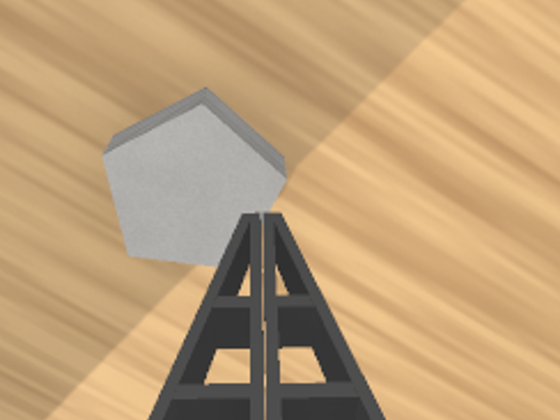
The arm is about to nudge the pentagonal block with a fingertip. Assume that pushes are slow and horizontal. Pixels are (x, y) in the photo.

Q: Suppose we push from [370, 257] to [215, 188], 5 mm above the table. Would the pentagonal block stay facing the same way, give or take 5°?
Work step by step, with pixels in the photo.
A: In the photo, it goes mostly left.
The center of mass is at [193, 182].
The push's line passes through the center of mass.
Pushing left, through the center of mass, slides it with almost no turn.
Answer: Yes
